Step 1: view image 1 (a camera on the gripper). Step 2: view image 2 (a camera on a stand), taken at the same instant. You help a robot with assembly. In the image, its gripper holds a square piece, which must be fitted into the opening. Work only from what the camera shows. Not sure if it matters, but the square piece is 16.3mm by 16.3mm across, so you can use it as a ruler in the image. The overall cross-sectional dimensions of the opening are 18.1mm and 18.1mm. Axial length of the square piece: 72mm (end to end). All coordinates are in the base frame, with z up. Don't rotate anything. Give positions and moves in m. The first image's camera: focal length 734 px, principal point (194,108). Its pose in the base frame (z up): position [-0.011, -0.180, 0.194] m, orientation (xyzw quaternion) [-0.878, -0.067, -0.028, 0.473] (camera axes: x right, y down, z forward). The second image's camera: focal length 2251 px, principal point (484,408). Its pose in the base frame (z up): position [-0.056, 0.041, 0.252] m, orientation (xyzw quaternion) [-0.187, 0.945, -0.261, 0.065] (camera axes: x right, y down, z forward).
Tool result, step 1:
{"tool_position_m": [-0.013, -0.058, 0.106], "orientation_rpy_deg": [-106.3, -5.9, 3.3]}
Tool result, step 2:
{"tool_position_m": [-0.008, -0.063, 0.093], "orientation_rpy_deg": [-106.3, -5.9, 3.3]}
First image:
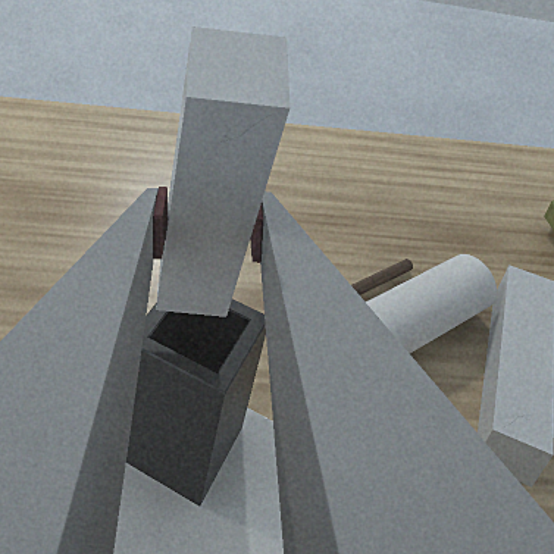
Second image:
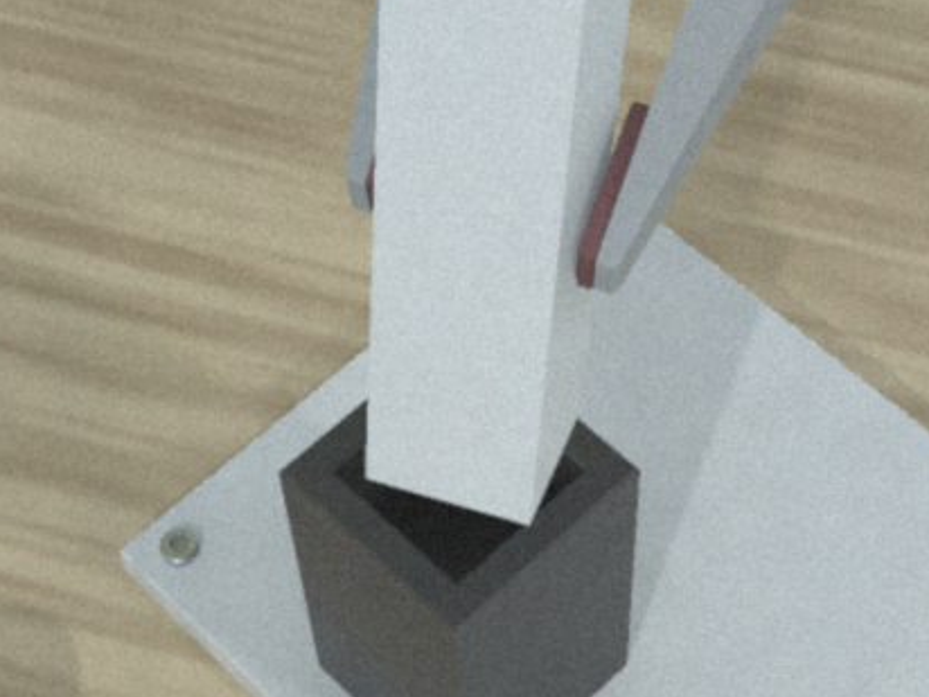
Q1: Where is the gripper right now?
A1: [-0.008, -0.063, 0.093]
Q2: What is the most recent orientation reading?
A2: [-106.3, -5.9, 3.3]
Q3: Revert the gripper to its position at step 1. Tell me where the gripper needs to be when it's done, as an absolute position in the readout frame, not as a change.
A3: [-0.013, -0.058, 0.106]
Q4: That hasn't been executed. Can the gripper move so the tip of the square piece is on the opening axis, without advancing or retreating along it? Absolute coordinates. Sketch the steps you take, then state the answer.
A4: Now at [-0.008, -0.063, 0.093]
Move by [0.003, -0.003, 0.000]
x: -0.008 + 0.003 = -0.005
y: -0.063 - 0.003 = -0.066
z: 0.093 + 0.000 = 0.093
Answer: [-0.005, -0.066, 0.093]
